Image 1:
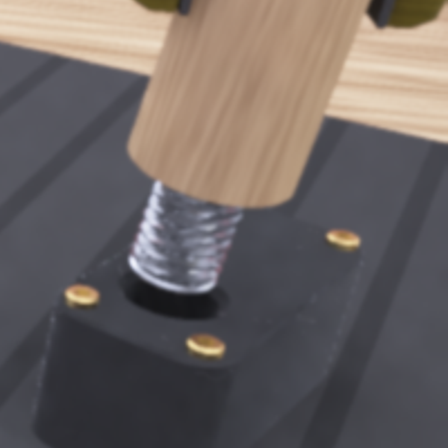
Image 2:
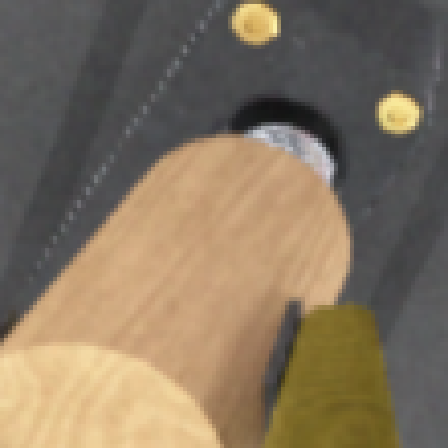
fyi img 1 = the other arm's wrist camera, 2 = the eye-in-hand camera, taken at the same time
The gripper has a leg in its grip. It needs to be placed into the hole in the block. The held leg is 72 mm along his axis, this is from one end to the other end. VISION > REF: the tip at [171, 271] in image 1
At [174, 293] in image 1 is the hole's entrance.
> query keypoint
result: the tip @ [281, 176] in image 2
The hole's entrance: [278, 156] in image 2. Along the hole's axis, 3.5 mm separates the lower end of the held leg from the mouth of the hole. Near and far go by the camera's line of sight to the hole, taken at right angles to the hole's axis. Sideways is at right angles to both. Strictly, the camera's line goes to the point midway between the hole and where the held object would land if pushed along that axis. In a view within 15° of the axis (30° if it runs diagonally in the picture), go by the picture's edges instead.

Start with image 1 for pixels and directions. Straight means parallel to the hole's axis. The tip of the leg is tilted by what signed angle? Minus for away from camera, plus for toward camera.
-3°

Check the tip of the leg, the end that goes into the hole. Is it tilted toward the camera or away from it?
Away from it

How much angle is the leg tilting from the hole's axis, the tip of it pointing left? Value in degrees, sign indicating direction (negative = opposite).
5

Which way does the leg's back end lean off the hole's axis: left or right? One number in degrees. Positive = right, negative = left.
5

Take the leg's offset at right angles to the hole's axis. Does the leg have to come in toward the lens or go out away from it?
in

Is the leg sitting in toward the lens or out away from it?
out
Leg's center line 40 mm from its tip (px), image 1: [247, 65]
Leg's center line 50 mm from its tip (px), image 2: [163, 354]
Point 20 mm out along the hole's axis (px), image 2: [251, 223]
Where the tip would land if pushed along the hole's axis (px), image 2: [286, 165]
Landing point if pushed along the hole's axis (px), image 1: [167, 289]

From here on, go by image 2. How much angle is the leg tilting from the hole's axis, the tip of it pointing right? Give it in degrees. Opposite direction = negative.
6

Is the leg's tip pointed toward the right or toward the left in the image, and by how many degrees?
Toward the right, 6°
